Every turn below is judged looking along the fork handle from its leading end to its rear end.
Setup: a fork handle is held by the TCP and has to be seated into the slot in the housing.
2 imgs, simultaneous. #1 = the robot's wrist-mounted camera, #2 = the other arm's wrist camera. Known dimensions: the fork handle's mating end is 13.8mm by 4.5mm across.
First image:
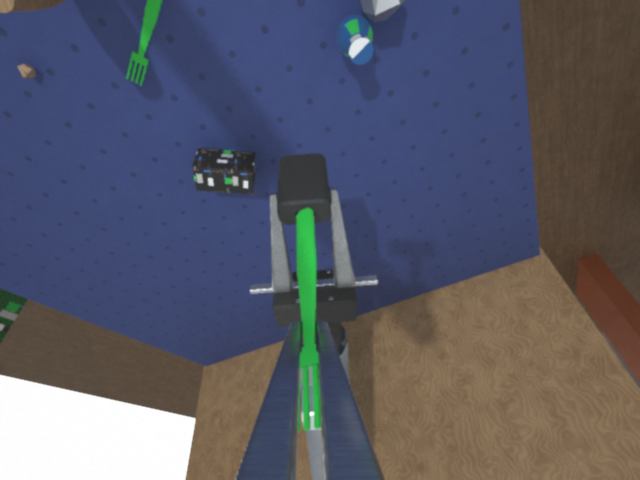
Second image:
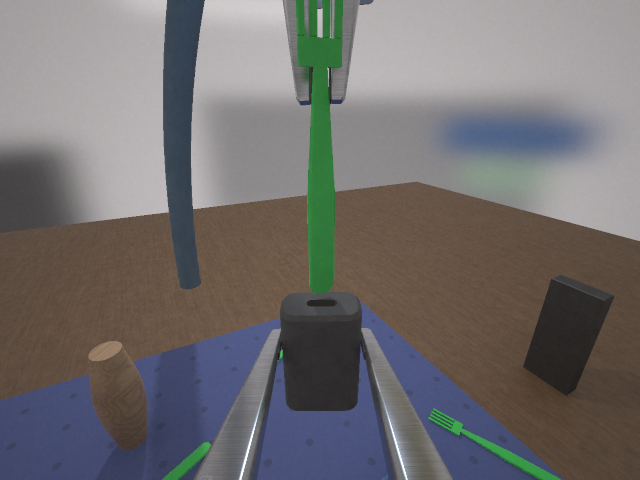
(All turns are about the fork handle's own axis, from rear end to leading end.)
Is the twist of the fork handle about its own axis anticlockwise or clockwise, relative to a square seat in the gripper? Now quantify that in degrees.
clockwise, 29°
